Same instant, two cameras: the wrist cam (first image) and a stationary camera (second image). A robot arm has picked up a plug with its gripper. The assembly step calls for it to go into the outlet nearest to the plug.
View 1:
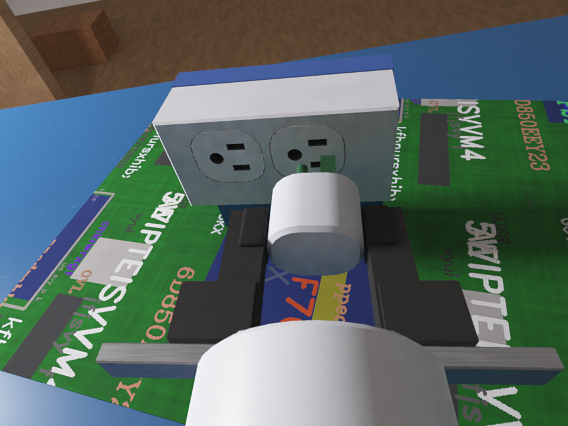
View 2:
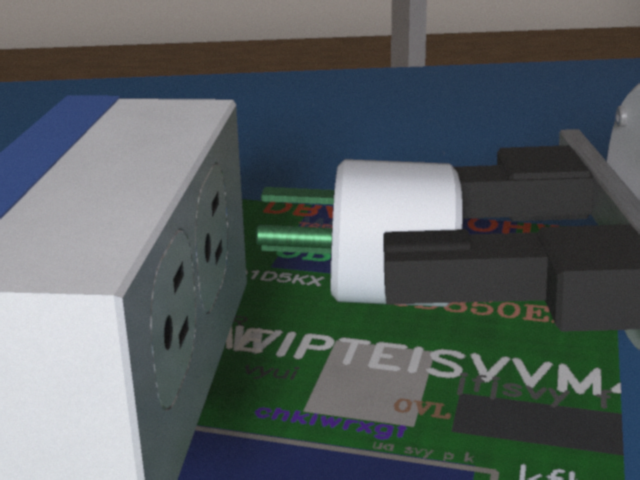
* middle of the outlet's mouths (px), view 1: (307, 154)
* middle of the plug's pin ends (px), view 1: (315, 167)
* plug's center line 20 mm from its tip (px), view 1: (315, 201)
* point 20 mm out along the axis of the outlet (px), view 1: (304, 184)
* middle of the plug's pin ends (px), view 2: (259, 226)
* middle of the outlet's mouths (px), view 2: (212, 237)
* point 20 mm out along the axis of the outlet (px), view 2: (297, 239)
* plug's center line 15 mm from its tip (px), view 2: (322, 228)
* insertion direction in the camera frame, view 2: [-1.00, -0.02, 0.09]
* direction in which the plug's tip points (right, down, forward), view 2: [-1.00, -0.05, 0.04]
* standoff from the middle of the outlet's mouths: 10.5 mm
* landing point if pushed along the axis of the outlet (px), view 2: (216, 225)
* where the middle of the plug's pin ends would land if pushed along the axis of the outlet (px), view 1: (316, 152)

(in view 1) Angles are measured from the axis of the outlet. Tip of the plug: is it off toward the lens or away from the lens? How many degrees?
Toward the lens, 2°

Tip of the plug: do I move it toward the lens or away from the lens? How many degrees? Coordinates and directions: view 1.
Away from the lens, 2°

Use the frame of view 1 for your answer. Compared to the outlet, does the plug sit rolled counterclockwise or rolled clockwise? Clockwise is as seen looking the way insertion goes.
clockwise

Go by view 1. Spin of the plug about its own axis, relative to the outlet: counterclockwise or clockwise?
clockwise

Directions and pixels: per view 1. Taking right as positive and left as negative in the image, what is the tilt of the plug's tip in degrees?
-2°

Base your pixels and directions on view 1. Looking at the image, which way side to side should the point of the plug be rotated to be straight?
Right

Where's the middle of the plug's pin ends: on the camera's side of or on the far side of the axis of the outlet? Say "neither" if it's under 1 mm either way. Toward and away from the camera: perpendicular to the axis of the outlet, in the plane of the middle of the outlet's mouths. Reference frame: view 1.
camera's side

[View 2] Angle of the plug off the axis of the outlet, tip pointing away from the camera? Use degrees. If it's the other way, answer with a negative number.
-3

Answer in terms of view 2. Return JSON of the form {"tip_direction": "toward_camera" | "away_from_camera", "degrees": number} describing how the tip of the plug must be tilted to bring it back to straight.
{"tip_direction": "away_from_camera", "degrees": 3}
